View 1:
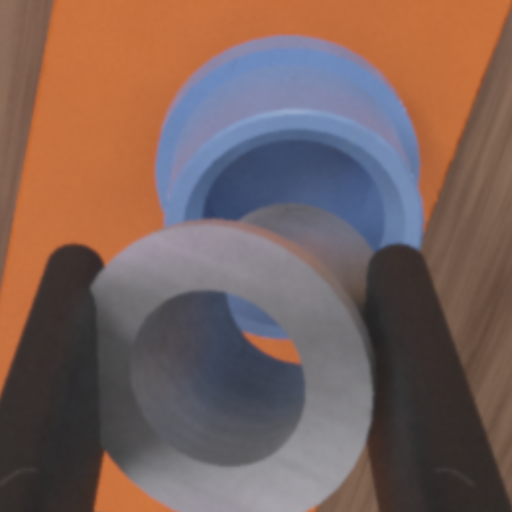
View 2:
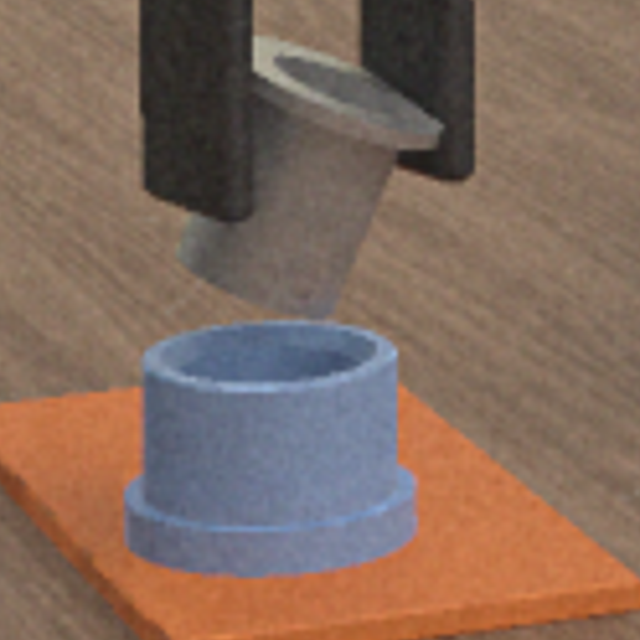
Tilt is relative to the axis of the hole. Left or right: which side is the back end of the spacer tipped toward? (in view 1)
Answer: Left

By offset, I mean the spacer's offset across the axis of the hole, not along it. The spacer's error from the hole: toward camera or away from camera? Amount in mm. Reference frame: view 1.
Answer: Away from camera, 3.1 mm.

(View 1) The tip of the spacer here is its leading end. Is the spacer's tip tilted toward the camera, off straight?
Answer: No.
